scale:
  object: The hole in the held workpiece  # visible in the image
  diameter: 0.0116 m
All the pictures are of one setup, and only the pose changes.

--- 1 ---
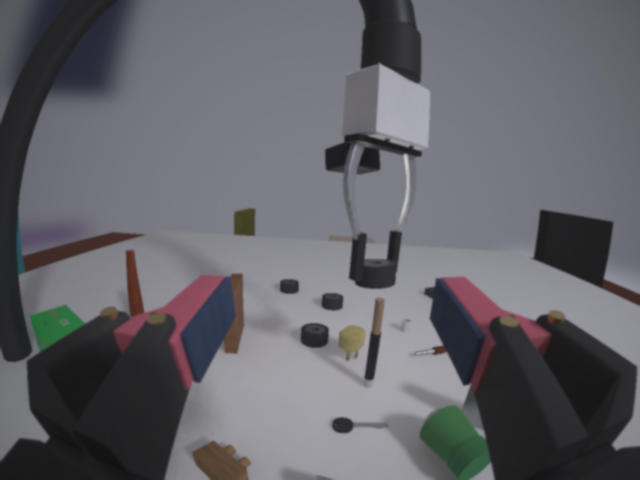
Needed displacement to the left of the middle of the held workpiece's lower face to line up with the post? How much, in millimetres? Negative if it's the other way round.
-7
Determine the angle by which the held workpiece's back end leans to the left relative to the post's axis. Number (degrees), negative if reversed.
+5
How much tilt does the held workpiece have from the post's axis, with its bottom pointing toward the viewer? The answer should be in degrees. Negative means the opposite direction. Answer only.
+2

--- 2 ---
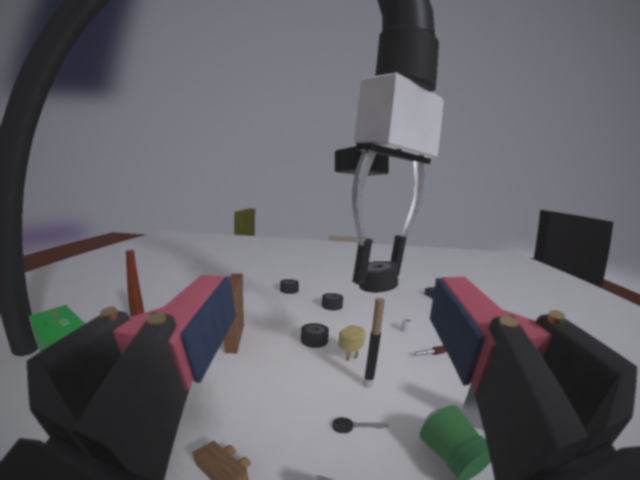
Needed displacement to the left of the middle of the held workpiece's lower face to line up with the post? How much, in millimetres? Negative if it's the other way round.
-3
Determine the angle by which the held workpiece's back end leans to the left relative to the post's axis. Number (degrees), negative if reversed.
+9
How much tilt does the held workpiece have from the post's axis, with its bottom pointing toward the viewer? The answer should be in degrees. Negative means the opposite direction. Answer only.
-3

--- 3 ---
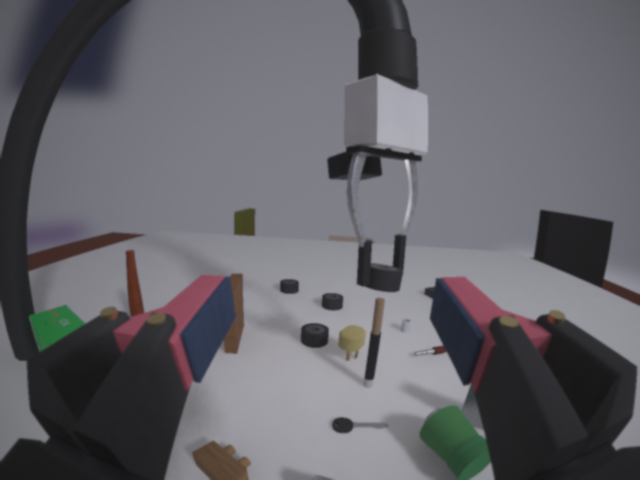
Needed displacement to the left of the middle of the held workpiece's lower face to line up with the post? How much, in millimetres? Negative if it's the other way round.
-1
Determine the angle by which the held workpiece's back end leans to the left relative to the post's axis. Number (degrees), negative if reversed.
-4
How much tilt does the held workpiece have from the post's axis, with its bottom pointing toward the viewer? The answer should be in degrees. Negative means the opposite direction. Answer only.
+6

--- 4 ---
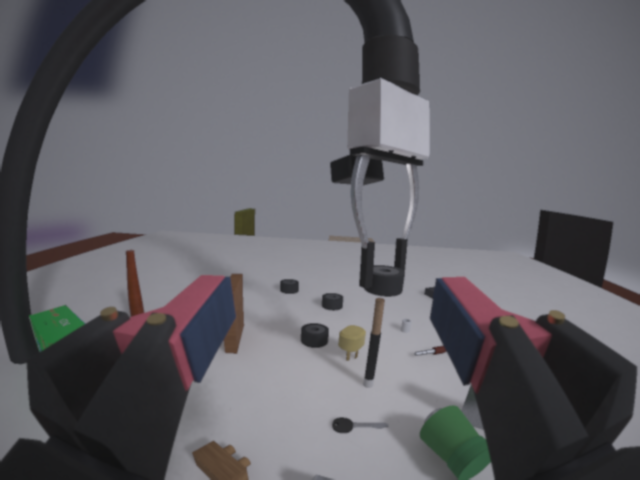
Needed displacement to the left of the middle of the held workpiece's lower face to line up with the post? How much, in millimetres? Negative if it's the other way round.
+1
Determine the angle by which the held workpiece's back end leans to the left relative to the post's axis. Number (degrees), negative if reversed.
-1
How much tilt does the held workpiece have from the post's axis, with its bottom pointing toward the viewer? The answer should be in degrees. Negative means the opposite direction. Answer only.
-1

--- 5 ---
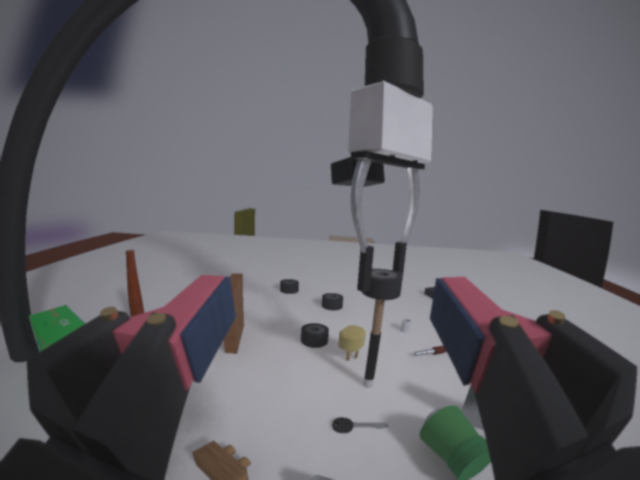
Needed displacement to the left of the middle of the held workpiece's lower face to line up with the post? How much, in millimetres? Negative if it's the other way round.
0
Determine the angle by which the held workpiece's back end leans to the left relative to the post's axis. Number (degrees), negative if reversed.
0
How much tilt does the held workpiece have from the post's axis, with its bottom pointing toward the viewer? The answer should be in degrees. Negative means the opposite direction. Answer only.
0

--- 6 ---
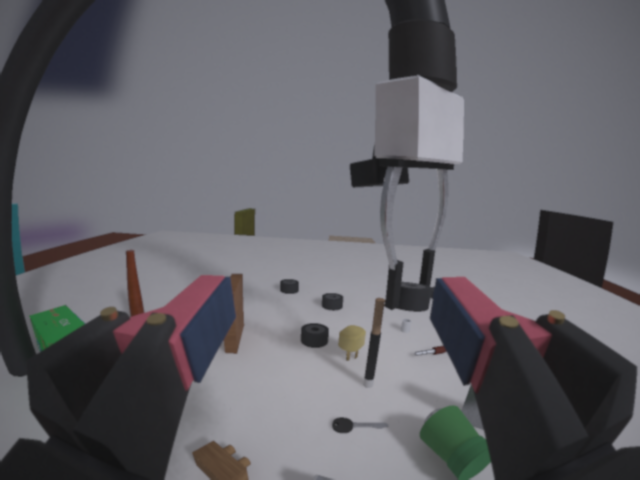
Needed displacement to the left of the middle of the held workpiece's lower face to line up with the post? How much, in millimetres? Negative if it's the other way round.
+27
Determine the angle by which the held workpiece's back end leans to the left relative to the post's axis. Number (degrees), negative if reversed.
-1
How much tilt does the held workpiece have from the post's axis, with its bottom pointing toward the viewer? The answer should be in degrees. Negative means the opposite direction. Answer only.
+9

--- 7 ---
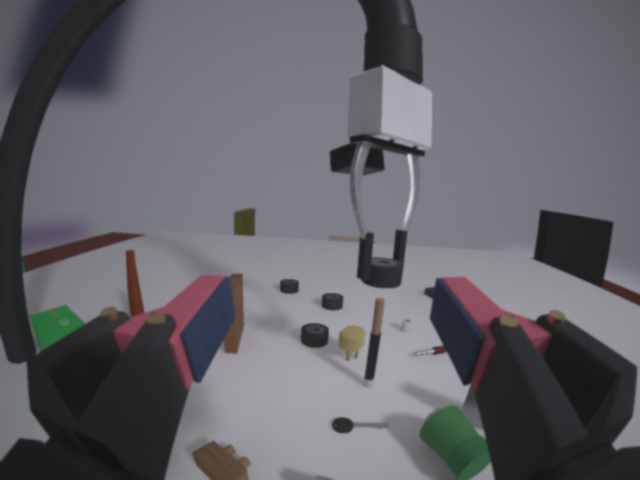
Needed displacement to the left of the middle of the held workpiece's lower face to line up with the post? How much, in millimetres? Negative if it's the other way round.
-1
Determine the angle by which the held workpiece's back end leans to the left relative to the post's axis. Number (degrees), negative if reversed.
0
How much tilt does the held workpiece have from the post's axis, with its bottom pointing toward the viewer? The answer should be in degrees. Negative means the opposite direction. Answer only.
0
